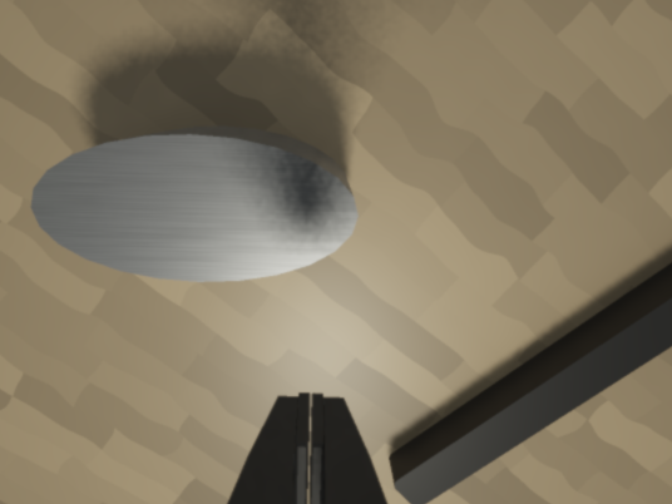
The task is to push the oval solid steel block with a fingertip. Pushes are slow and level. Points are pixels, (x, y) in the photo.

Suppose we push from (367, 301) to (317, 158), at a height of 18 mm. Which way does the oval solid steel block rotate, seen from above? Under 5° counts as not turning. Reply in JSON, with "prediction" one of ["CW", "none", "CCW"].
{"prediction": "CCW"}
